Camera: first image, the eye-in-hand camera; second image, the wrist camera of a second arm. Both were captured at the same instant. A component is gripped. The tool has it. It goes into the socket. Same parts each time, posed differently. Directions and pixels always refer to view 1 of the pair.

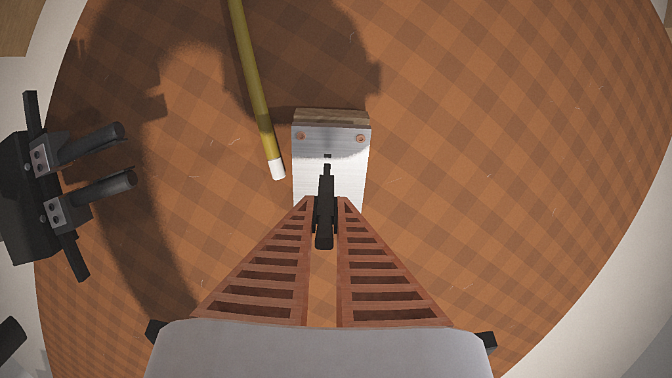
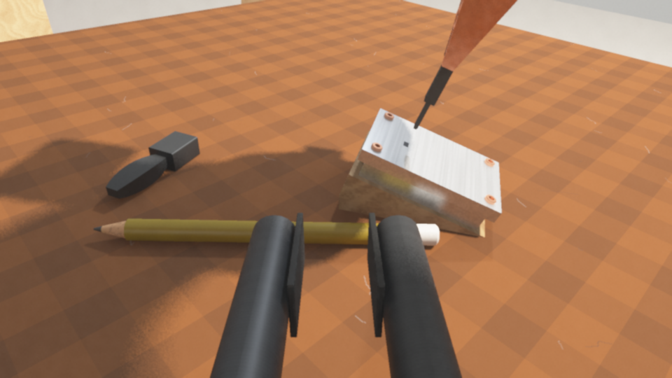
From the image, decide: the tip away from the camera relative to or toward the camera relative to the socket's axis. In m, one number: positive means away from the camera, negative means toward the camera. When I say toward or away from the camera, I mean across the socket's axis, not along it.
0.0000
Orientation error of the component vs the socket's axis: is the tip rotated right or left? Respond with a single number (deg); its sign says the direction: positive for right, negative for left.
0
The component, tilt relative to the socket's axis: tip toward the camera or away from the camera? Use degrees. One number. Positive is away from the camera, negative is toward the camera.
0

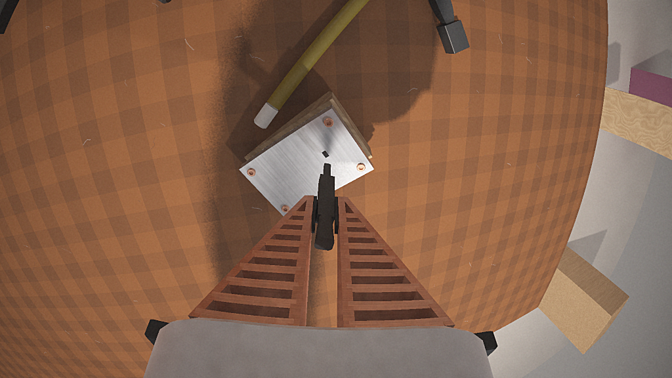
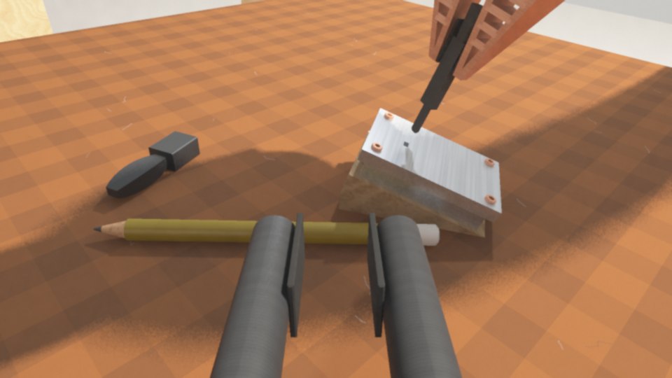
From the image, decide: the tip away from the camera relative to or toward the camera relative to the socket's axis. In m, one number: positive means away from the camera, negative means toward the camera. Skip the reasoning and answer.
0.0029
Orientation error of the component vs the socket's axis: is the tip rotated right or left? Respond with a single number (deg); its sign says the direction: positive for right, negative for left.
0
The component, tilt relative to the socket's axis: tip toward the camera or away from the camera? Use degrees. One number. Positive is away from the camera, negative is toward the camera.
0

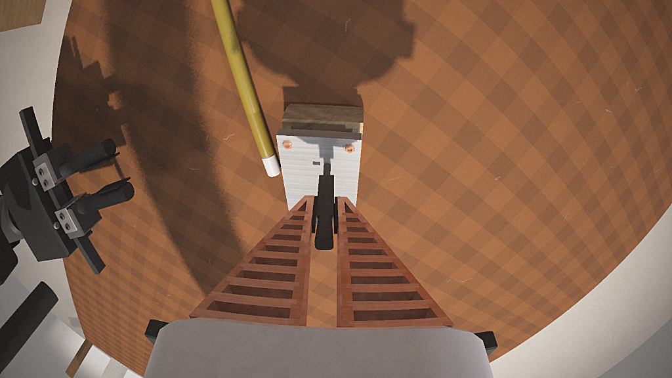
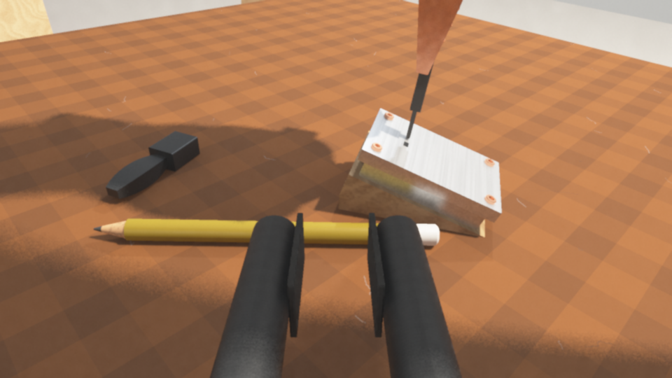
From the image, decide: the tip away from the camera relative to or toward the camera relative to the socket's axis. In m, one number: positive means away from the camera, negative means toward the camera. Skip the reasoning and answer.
-0.0011
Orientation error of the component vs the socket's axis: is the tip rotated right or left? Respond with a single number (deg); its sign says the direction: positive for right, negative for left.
-3
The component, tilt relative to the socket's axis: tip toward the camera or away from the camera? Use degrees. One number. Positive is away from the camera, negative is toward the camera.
13
